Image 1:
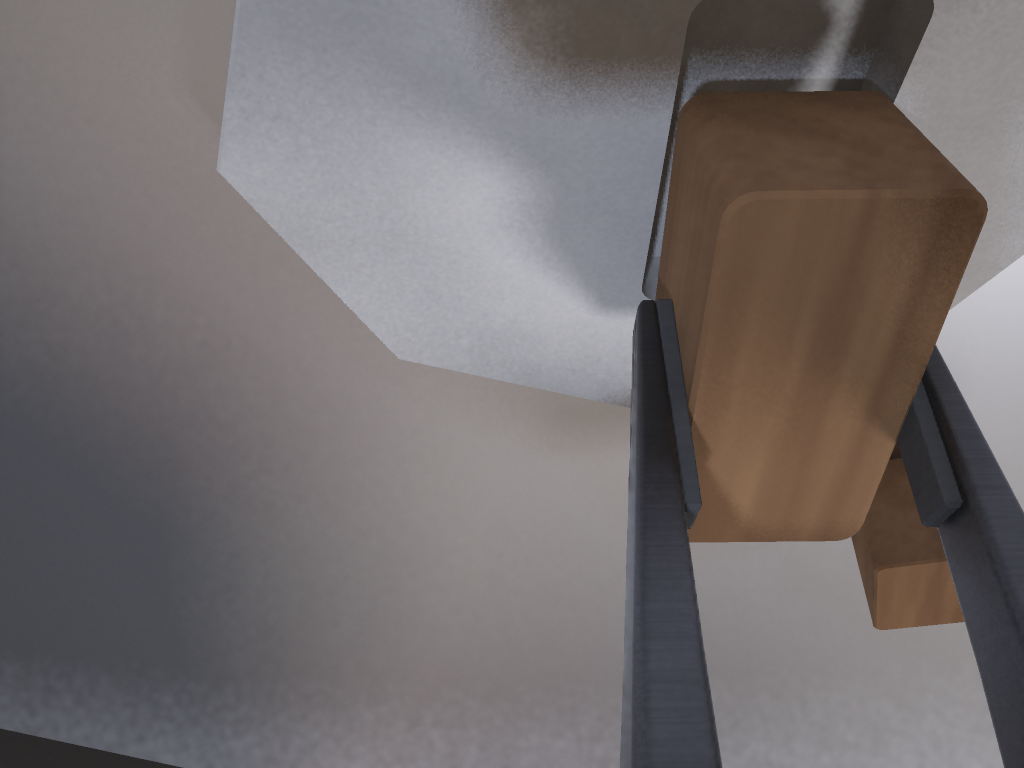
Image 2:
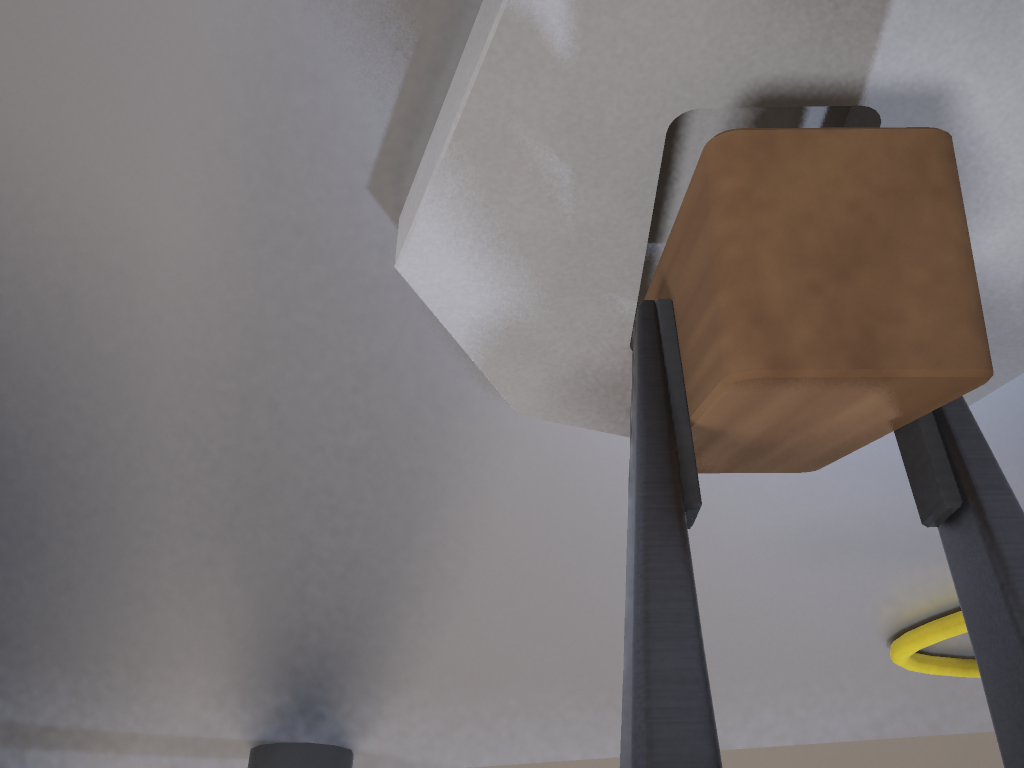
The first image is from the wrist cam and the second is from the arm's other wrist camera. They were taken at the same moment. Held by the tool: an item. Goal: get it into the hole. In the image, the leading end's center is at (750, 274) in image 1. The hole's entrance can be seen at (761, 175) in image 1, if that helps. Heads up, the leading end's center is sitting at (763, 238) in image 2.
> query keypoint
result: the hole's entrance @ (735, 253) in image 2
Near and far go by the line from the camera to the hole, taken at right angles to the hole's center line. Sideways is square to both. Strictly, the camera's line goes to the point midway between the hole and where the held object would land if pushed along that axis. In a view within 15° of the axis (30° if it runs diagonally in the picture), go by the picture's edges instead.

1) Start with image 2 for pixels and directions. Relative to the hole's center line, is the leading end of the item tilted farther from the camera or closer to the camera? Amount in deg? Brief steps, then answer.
If it were straight, the item would be seen about 49° from end-on
It's seen about 65° from end-on
Its tail end leans 65 - 49 = 16° farther from the camera, so its leading end points closer to the camera
Answer: 16° closer

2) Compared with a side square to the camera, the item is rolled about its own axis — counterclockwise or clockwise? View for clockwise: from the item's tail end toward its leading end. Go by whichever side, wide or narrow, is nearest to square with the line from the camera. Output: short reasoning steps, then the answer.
Across its leading end, its midline runs from (670, 239) to (857, 238)
Square to the camera, that would run from (669, 251) to (864, 224)
So it's rolled about 18° clockwise
Answer: Clockwise

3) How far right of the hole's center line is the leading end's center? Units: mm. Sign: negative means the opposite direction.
3.8

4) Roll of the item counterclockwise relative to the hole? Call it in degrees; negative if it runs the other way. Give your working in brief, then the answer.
Across its leading end, its midline runs from (670, 239) to (857, 238)
Matched to the hole, that would run from (670, 239) to (857, 237)
So it's rolled about 1° clockwise
Answer: -1

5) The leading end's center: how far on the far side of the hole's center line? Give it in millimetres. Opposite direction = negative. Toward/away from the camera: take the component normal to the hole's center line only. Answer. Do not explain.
-9.6

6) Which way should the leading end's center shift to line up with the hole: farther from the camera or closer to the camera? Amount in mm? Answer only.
9.6 mm farther

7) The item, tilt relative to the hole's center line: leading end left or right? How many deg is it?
6° right

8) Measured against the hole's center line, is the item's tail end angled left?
Yes

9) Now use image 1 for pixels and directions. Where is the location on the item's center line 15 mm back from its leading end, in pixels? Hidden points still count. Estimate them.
(780, 344)

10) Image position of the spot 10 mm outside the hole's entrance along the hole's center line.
(776, 235)

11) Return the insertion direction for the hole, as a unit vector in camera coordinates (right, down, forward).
[0.00, -0.84, 0.55]

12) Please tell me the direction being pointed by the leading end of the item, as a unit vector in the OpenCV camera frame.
[-0.01, -0.64, 0.77]

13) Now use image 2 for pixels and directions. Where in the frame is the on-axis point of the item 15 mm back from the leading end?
(775, 355)

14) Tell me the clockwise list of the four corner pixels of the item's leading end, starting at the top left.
(714, 128), (954, 126), (795, 308), (642, 309)

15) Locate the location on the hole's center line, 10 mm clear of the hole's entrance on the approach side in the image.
(747, 310)

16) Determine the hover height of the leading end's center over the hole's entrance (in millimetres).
7.0

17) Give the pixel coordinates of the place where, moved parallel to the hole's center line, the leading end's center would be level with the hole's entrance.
(754, 198)

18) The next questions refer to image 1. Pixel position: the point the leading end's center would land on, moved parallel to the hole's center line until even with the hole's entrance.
(741, 234)

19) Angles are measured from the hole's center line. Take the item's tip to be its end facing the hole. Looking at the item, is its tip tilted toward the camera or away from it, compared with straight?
away
